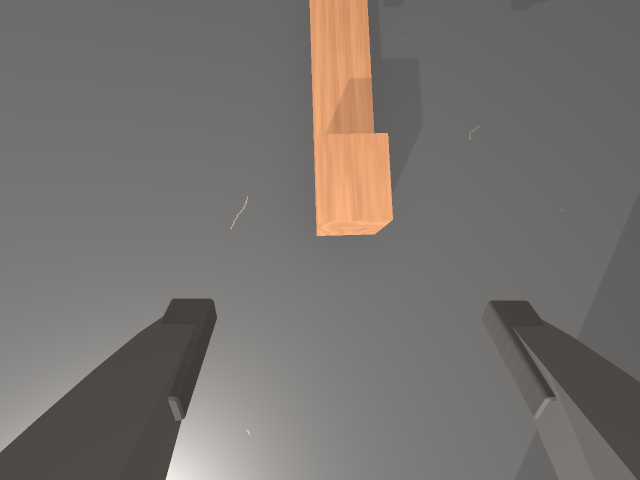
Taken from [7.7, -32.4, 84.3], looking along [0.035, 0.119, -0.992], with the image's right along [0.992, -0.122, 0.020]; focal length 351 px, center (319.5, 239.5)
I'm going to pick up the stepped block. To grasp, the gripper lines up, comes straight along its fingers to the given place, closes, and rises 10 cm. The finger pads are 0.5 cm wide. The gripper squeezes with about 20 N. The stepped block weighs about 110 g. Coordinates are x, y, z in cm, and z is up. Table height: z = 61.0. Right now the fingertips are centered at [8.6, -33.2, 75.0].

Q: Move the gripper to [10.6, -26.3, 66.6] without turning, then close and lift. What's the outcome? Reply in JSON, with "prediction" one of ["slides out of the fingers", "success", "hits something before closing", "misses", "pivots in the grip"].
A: {"prediction": "slides out of the fingers"}

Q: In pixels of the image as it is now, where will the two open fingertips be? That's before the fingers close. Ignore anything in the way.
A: [286, 158] and [420, 160]
